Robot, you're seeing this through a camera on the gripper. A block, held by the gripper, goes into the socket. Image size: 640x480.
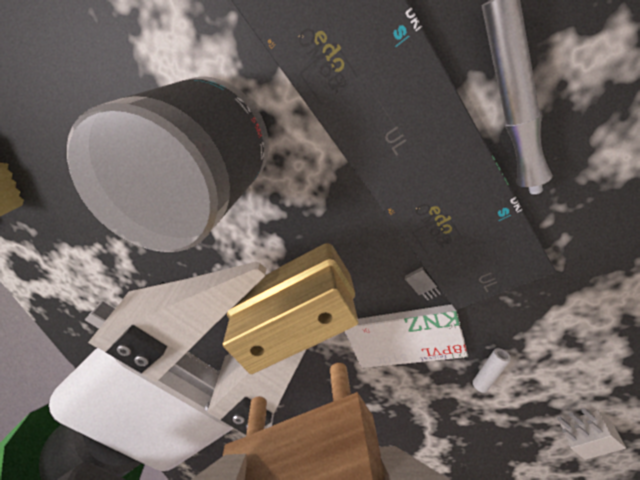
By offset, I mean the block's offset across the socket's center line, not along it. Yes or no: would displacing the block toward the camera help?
Yes
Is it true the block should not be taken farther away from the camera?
Yes
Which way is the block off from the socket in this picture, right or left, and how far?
Right, 2.6 mm
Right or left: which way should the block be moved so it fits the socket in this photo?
left
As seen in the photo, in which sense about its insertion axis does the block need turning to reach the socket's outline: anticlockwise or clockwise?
anticlockwise
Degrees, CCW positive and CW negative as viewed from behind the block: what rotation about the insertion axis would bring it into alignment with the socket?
2°
